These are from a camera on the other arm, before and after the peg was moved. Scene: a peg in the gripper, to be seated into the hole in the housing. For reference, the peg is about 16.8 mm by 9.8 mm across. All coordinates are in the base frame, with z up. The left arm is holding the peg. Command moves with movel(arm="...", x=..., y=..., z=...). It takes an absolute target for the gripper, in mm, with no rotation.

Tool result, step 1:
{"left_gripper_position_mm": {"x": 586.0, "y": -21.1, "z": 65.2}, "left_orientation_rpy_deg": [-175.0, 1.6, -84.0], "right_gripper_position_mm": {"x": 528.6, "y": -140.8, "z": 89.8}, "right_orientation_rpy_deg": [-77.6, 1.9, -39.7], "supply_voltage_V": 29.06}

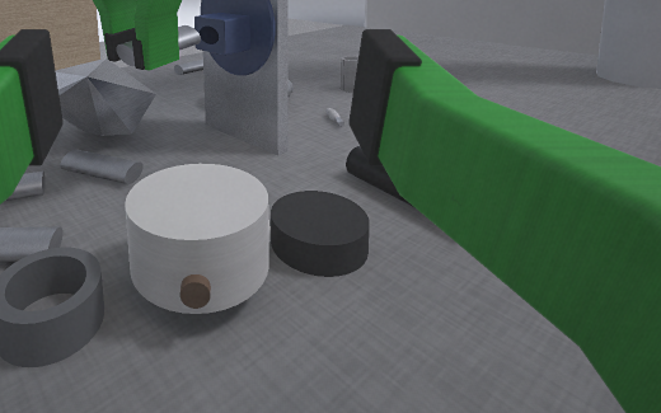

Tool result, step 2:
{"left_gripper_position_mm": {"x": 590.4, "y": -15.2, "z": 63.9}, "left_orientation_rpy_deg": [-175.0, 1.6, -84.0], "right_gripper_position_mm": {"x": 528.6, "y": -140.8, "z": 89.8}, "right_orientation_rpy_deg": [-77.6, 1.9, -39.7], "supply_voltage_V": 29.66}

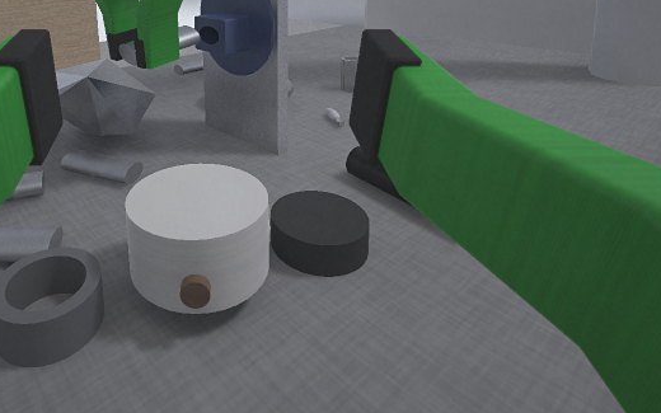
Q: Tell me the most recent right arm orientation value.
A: [-77.6, 1.9, -39.7]

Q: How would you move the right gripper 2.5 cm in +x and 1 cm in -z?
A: movel(arm="right", x=553.6, y=-140.8, z=79.8)
